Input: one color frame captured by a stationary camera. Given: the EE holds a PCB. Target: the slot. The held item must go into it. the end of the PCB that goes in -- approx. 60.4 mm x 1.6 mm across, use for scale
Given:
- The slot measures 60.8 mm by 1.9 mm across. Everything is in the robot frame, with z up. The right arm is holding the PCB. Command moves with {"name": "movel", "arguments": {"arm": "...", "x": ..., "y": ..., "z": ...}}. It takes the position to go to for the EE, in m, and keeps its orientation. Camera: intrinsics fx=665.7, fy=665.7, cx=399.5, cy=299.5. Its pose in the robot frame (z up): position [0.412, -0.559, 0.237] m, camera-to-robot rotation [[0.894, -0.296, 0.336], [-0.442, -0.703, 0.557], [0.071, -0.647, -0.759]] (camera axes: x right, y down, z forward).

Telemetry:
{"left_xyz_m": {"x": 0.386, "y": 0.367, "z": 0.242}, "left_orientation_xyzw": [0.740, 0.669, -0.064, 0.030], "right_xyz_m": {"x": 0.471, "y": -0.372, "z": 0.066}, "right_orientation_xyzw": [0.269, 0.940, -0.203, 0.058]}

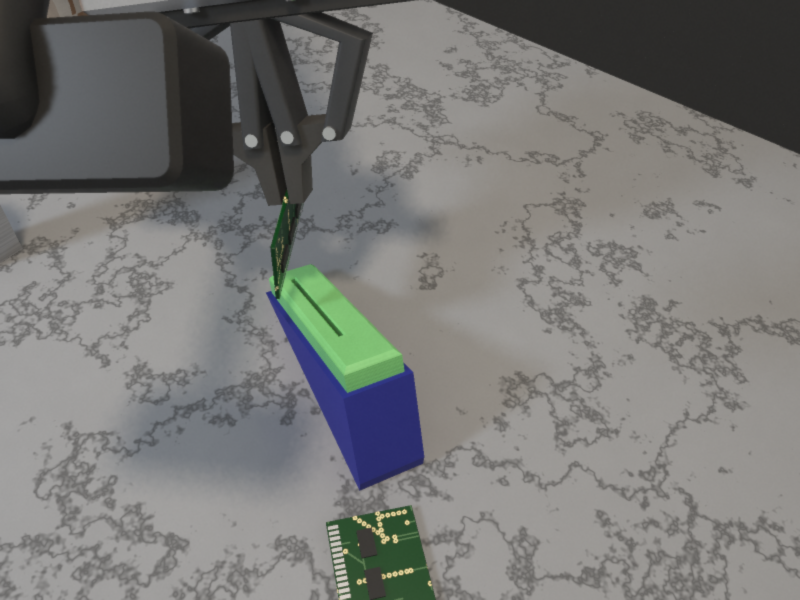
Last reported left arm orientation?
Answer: [0.740, 0.669, -0.064, 0.030]
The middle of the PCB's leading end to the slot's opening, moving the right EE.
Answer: {"name": "movel", "arguments": {"arm": "right", "x": 0.470, "y": -0.397, "z": 0.052}}
